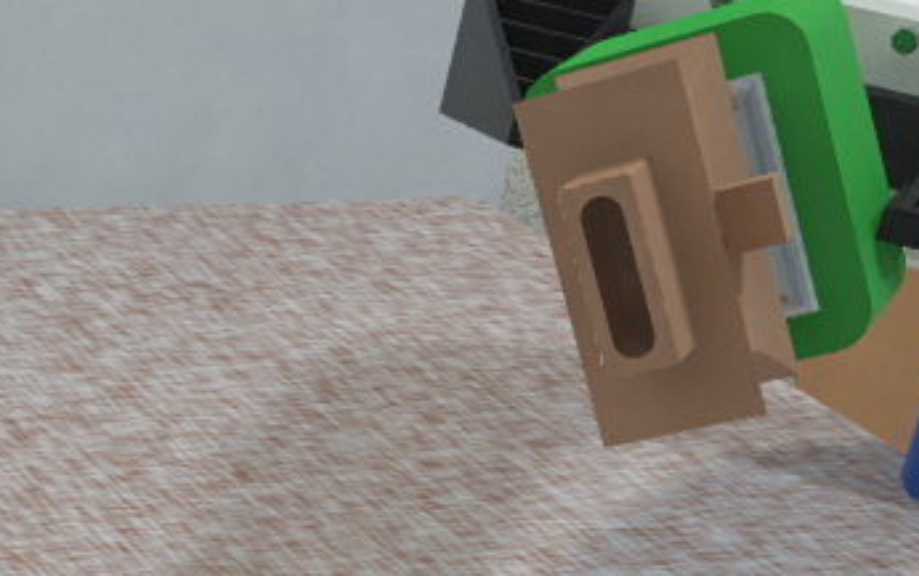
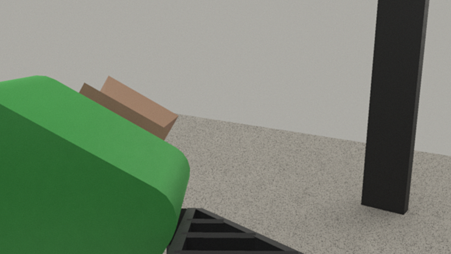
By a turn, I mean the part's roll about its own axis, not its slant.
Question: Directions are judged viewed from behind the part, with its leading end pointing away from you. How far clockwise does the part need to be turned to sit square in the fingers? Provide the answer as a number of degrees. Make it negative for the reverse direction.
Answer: -29
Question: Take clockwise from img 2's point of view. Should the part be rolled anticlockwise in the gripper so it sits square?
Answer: yes
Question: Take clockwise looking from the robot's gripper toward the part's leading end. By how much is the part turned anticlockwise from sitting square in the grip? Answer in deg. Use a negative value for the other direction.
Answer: -29
